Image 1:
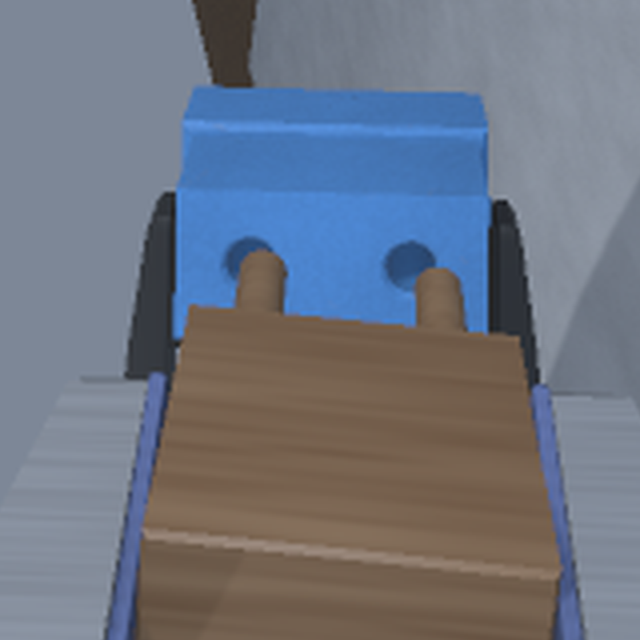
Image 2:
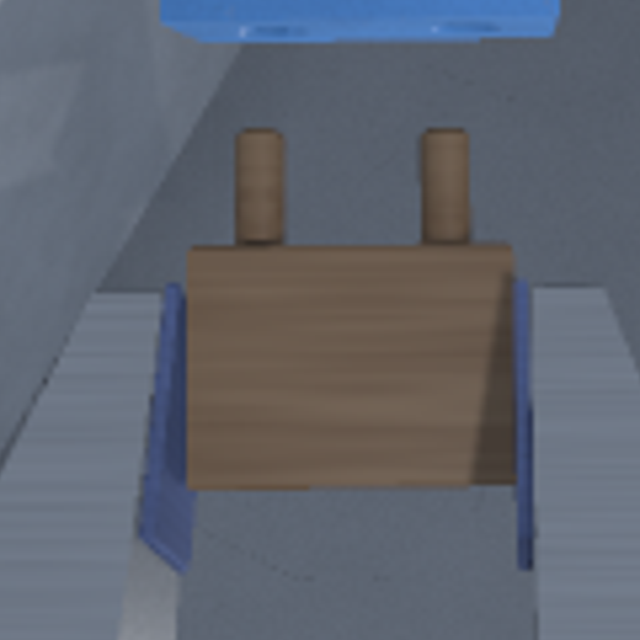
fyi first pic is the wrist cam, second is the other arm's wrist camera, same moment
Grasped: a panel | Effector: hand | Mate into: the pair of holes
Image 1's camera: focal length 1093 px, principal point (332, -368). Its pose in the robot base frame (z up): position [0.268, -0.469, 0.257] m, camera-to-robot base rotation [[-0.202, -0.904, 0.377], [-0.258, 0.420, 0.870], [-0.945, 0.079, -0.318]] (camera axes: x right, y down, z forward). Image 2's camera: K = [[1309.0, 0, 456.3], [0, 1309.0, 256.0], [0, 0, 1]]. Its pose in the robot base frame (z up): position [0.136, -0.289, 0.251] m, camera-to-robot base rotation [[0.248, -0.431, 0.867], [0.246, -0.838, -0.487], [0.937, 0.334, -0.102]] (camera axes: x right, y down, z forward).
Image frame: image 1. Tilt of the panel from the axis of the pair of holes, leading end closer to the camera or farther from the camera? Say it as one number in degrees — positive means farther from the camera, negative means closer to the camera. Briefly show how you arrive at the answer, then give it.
Leading end at (350, 276)
30 mm back along its center line: (346, 558)
If it were straight, that would be at (347, 514)
The difference has a component of 46.2 px farther from the camera
At about 13.05 px/mm, that's 46.2 / 13.05 = 3.5 mm
Its back end leans asin(3.5 / 30) = 7° that way, so its leading end points closer to the camera
So: -7
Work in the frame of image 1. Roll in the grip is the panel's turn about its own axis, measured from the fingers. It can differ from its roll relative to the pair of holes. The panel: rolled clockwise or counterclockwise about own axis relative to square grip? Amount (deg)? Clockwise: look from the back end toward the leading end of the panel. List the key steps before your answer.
Across its leading end, its midline runs from (241, 265) to (460, 286)
Square in the fingers, that would run from (240, 272) to (461, 279)
So it's rolled about 4° clockwise
So: Clockwise, 4°
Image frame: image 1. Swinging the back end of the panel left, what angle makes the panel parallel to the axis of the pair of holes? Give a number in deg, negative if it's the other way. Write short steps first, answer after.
Leading end at (350, 276)
30 mm back along its center line: (346, 558)
If it were straight, that would be at (347, 514)
The difference has a component of 0.1 px left
At about 13.2 px/mm, that's 0.1 / 13.2 = 0.0 mm
Its back end leans asin(0.0 / 30) = 0° that way
So: 0
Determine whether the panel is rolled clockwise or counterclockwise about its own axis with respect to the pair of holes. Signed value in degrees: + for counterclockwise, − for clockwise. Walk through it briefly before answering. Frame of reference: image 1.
Across its leading end, its midline runs from (241, 265) to (460, 286)
Matched to the pair of holes, that would run from (240, 273) to (461, 279)
So it's rolled about 4° clockwise
So: -4
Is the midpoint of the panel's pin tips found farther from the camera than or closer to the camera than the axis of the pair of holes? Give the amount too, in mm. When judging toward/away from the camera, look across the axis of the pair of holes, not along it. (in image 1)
Closer, 4.7 mm
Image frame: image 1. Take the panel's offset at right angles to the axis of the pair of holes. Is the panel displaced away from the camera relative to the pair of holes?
No
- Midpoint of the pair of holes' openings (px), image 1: (331, 268)
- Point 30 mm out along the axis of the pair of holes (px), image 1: (322, 480)
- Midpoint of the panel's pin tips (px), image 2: (352, 130)
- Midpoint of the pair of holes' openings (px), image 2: (368, 30)
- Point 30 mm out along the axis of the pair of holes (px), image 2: (374, 348)
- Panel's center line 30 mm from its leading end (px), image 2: (354, 439)
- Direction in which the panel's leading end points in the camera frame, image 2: [-0.01, -1.00, 0.07]
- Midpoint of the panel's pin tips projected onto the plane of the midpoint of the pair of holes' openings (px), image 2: (350, 36)
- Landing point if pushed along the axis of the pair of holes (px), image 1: (351, 226)
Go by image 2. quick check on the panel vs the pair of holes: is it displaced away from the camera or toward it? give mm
away from the camera, 4.9 mm
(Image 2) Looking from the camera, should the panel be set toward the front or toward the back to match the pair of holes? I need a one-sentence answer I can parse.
It should be set toward the front.
